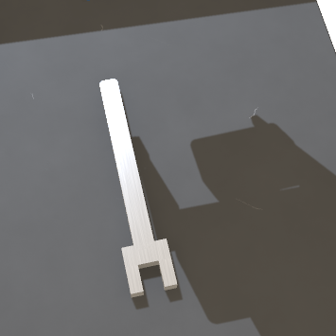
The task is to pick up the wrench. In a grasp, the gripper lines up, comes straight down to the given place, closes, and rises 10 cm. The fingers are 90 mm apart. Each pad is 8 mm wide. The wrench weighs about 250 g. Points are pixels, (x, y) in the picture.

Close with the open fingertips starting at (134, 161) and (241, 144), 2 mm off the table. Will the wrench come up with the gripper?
No
